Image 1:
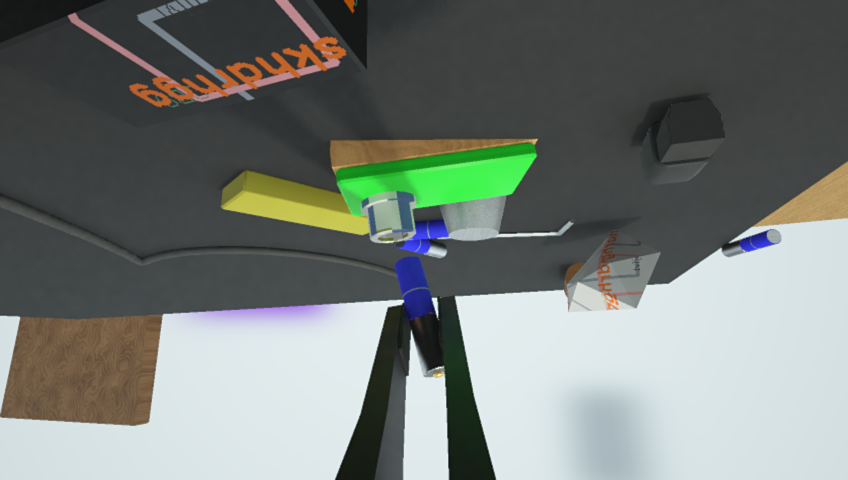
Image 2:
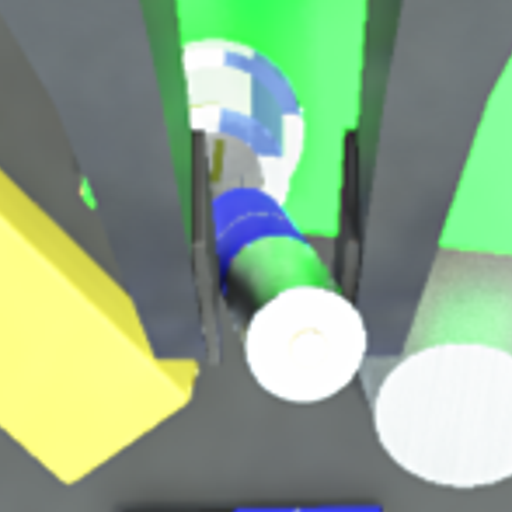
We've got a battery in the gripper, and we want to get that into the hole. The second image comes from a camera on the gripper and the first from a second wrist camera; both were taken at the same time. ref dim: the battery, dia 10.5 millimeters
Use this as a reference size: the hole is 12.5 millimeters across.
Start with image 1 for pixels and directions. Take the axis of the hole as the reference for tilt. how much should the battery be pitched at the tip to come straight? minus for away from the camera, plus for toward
+17°

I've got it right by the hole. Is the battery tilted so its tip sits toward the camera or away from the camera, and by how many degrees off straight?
Tip away from the camera, 17°

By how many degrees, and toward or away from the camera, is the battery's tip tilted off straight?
17 degrees, away from the camera.

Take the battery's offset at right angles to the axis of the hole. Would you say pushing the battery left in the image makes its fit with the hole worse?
No

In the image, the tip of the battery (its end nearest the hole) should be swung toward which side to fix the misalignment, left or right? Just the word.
right
